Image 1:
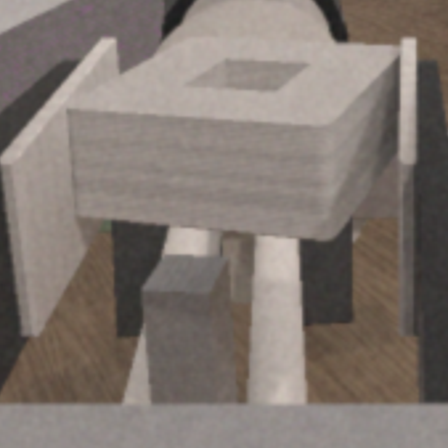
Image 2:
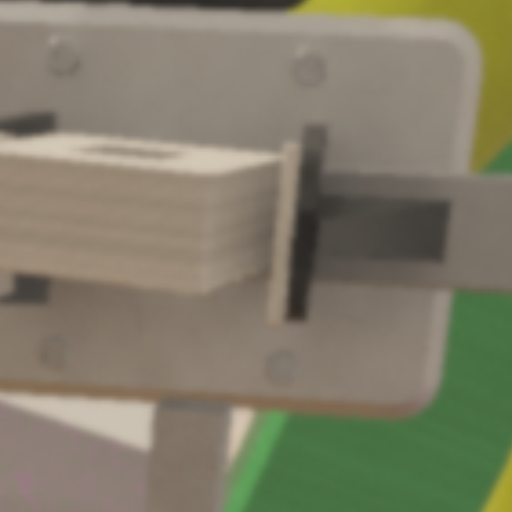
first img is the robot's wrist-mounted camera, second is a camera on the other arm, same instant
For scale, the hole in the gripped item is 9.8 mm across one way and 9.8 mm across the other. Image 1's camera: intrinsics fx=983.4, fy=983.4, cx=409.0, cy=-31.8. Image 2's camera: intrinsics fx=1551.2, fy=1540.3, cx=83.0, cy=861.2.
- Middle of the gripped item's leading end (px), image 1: (254, 174)
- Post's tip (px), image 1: (186, 272)
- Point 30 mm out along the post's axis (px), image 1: (167, 10)
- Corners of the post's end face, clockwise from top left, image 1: (165, 253), (228, 256), (208, 293), (141, 289)
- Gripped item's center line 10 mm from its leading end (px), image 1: (249, 81)
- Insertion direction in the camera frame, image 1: [0.01, 0.97, 0.24]
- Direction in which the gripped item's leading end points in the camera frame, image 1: [0.02, 0.98, 0.19]
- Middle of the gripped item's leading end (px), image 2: (123, 264)
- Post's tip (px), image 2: (193, 405)
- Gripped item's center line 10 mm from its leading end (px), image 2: (130, 160)
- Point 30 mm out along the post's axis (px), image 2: (219, 91)
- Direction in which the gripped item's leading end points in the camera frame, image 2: [-0.06, 0.87, 0.49]
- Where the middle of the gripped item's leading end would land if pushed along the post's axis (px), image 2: (116, 393)
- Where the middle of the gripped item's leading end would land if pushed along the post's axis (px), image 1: (260, 289)
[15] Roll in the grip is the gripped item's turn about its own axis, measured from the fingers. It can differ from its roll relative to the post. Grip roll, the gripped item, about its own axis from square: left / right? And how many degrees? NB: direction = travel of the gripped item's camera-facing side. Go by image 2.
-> 15° left
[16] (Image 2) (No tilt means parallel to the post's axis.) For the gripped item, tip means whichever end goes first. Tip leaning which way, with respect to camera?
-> Away from the camera.
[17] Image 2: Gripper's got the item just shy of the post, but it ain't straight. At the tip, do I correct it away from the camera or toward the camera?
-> Toward
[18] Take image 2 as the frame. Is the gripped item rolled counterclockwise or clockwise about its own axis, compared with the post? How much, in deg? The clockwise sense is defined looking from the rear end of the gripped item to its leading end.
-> 8° clockwise
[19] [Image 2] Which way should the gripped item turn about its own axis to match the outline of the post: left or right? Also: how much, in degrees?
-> 8° right
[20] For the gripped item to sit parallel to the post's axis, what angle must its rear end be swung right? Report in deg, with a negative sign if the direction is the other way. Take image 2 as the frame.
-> -1
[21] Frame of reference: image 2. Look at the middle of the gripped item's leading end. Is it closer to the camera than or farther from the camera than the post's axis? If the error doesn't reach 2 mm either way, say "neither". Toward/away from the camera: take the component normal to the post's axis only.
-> Farther
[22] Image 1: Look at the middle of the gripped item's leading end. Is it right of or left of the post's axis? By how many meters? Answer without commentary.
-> 0.0077 m right
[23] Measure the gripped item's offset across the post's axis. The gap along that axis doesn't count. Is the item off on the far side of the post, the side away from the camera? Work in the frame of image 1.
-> No
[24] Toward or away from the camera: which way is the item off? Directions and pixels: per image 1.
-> Toward the camera
